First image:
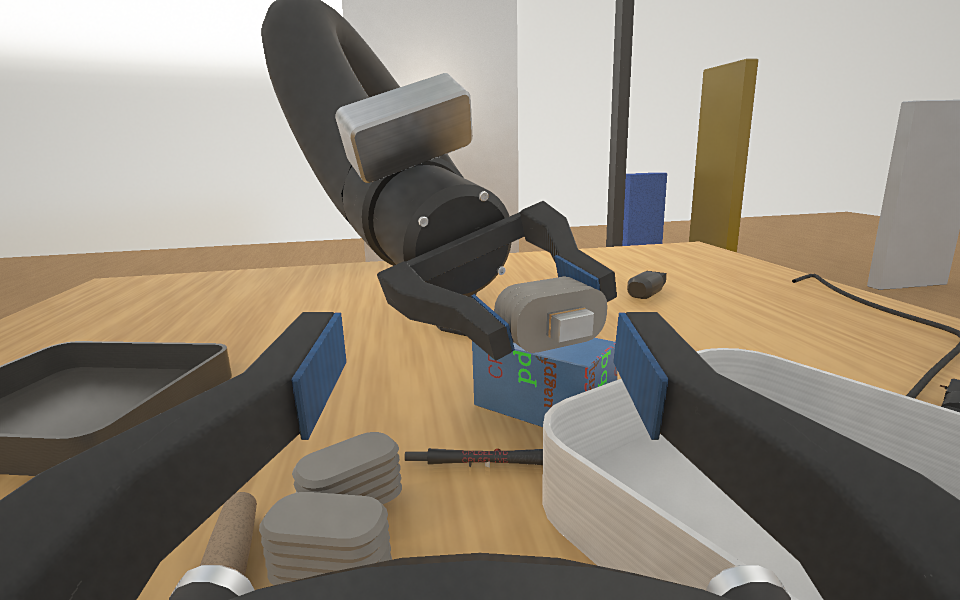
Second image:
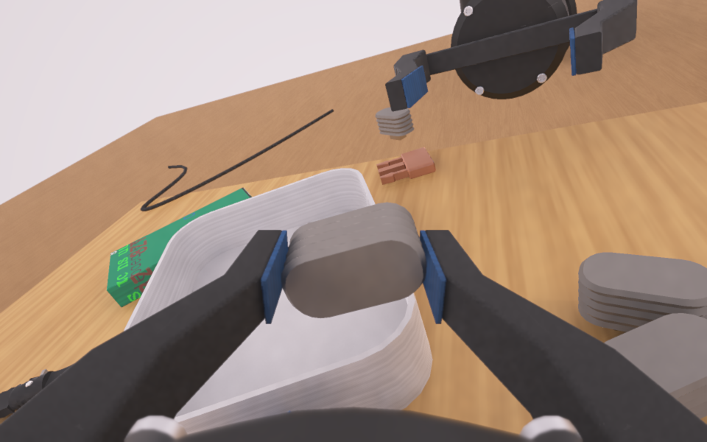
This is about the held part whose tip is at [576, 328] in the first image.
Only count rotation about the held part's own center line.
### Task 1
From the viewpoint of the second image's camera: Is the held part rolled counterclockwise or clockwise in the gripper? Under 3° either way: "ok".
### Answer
counterclockwise
